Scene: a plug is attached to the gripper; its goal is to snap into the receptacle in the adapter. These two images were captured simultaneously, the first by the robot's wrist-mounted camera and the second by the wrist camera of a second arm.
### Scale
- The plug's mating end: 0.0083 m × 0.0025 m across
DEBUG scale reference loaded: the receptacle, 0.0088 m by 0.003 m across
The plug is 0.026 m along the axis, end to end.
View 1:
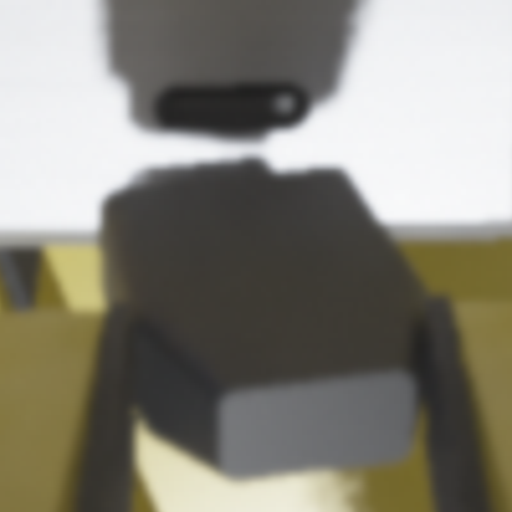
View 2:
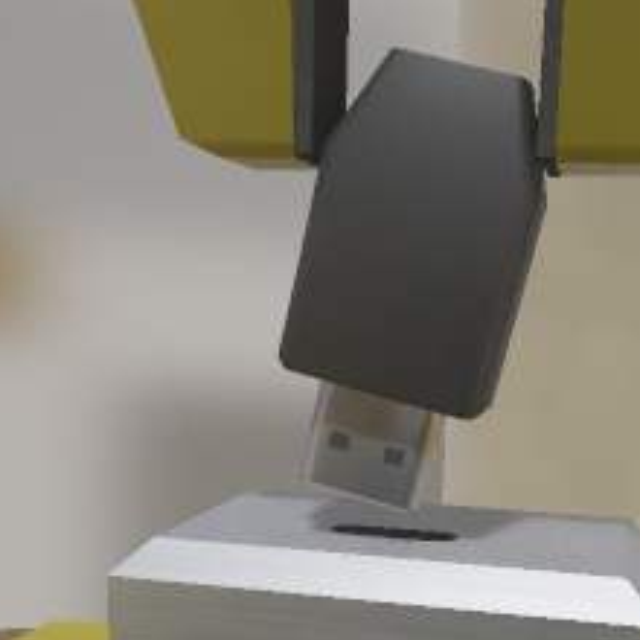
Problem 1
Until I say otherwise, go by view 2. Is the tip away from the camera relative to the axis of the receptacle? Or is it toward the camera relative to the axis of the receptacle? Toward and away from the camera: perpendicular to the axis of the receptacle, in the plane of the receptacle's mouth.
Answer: Toward
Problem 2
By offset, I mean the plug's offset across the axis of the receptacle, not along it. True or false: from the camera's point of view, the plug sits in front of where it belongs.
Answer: True
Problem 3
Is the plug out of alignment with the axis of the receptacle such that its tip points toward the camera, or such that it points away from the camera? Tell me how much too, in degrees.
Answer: 3° away
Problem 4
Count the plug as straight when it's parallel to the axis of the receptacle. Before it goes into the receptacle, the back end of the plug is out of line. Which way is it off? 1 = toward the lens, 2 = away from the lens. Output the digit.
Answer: 1
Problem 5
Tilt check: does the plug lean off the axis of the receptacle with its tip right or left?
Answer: Left
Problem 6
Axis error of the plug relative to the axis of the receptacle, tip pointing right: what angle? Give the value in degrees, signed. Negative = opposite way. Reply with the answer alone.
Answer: -12
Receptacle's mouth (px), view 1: (232, 109)
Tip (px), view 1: (200, 178)
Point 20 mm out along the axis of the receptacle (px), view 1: (227, 273)
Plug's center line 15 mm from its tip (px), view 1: (259, 304)
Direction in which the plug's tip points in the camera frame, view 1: [-0.21, -0.39, 0.90]
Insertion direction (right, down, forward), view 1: [0.00, -0.41, 0.91]
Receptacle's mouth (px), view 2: (393, 532)
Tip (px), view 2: (359, 495)
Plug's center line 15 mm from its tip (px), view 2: (416, 263)
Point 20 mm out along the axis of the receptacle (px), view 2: (404, 226)
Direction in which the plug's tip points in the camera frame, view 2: [-0.24, 0.93, 0.26]
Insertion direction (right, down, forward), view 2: [-0.04, 0.97, 0.22]
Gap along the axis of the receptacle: 3.0 mm
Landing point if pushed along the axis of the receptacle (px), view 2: (357, 539)
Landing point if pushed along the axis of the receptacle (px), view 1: (202, 157)
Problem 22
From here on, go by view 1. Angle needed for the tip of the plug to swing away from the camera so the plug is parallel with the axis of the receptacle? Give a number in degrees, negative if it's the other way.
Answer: -1
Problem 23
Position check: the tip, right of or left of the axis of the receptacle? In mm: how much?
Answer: 1.5 mm left
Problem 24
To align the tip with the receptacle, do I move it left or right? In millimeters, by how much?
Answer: 1.5 mm right
